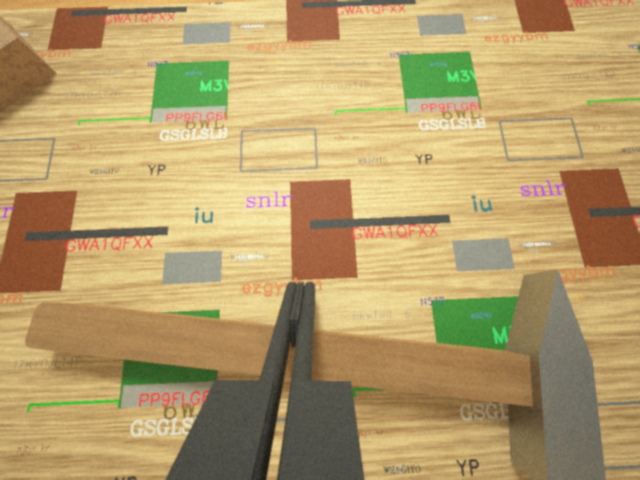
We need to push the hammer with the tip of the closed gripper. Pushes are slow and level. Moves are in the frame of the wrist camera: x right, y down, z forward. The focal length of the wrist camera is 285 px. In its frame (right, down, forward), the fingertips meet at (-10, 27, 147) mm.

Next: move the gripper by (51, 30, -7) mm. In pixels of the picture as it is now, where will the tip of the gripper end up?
(404, 357)

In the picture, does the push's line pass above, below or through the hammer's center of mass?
Below it

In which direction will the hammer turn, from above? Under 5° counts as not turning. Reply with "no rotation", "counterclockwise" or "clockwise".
counterclockwise
